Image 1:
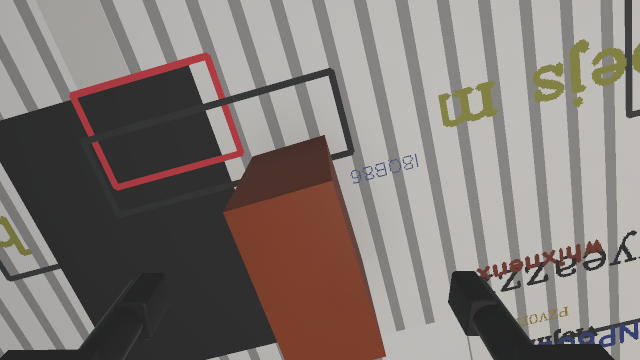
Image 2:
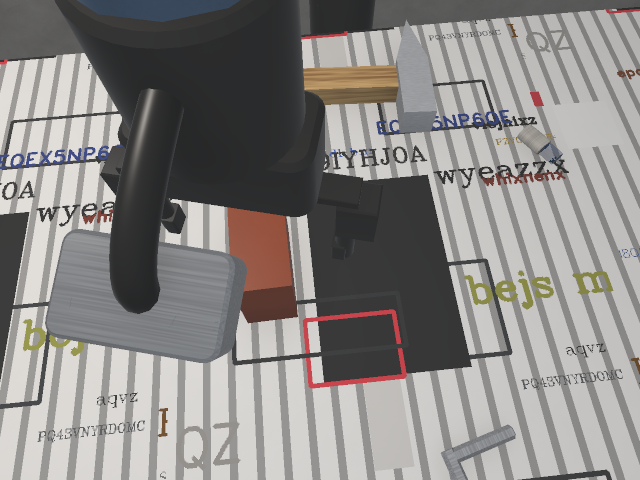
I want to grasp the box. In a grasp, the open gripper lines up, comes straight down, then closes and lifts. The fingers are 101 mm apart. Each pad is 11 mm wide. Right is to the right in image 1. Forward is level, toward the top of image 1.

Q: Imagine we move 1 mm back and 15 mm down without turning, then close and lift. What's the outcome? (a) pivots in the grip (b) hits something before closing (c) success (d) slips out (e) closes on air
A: c

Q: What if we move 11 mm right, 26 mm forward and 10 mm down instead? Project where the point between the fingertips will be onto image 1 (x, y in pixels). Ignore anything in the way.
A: (339, 211)

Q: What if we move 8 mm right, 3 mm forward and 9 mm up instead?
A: (333, 295)

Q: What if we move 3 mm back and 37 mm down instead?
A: (309, 244)

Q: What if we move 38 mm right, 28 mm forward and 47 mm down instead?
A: (393, 173)

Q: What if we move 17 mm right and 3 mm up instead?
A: (358, 292)

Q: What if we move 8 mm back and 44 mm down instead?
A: (309, 248)
